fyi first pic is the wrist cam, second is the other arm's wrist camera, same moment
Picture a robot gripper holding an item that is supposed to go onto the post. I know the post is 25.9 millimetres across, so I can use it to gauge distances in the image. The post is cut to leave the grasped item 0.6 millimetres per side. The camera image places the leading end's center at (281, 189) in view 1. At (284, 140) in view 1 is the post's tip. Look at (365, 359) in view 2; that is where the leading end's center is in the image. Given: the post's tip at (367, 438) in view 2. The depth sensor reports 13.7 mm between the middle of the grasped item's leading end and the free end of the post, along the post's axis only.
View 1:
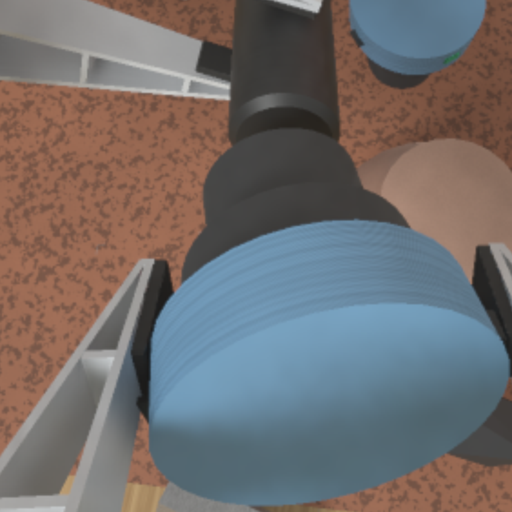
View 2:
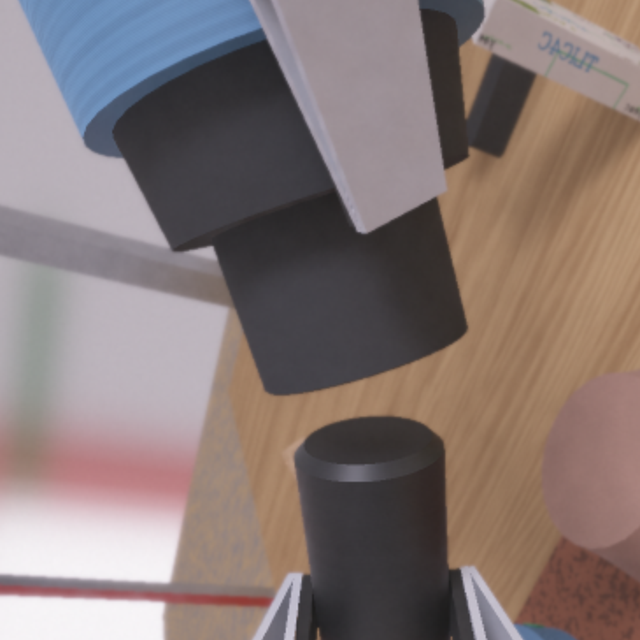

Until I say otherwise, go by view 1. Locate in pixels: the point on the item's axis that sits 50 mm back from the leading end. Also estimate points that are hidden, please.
(329, 392)

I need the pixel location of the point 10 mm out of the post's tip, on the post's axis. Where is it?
(284, 174)

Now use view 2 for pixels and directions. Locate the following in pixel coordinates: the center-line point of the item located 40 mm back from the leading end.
(281, 76)

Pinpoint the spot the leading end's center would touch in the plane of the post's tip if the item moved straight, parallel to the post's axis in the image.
(372, 439)

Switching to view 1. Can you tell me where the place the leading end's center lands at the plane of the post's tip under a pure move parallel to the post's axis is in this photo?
(280, 141)

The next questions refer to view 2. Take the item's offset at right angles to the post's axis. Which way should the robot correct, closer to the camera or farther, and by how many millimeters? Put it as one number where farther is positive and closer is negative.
+0.7 mm

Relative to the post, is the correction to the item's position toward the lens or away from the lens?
Away from the lens

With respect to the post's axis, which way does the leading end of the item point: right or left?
right

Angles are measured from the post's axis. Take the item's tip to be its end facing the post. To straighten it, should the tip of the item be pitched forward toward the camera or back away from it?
The tip should be pitched back away from the camera.

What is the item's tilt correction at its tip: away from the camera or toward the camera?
The tip needs 6° away from the camera.

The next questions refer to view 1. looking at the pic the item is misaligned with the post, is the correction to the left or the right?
to the right

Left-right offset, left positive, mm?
0.8 mm

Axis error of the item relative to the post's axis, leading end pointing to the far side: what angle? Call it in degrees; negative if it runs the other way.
10

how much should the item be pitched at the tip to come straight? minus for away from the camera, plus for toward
+10°

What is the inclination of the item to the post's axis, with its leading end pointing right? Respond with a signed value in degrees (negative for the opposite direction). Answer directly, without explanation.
-9

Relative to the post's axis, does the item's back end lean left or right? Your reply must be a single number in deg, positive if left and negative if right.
-9
